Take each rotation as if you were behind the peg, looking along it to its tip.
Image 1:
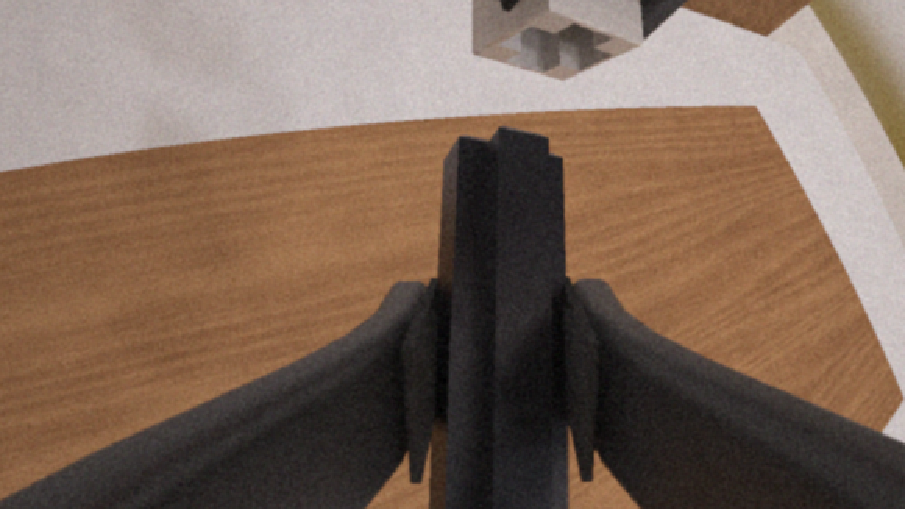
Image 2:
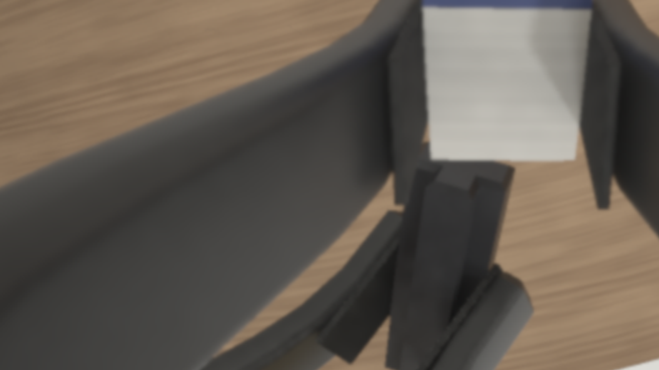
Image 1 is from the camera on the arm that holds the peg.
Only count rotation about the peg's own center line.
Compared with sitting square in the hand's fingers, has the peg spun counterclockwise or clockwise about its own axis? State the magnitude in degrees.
clockwise, 21 deg

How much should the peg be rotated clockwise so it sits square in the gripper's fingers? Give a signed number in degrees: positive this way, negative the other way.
-21

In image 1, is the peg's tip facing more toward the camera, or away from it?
away
